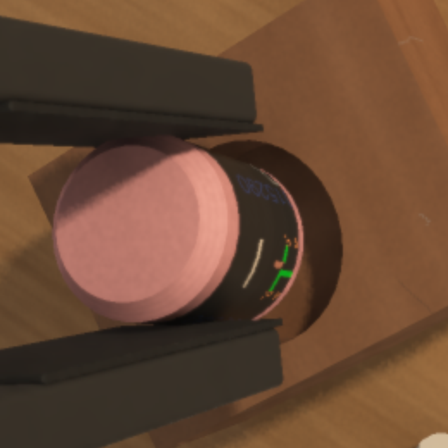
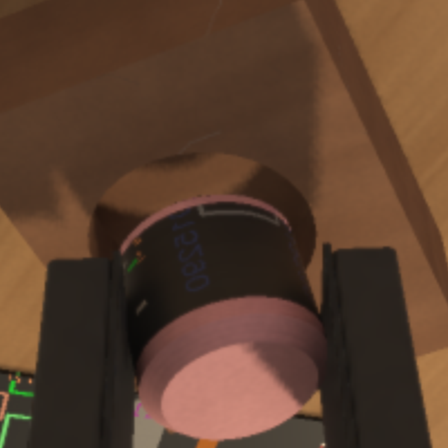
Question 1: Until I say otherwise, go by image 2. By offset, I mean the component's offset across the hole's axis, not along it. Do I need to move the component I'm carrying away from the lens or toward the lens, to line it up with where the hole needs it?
I need to move it away from the lens.
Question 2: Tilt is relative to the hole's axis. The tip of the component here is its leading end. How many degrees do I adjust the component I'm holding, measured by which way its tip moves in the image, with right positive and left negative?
10°
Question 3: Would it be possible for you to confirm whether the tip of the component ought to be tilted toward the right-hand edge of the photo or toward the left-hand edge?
It ought to be tilted toward the right-hand edge.
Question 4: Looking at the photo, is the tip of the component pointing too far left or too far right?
It's pointing too far left.
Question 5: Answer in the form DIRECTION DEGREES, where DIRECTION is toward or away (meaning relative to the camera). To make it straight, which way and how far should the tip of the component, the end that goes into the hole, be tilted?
away 5
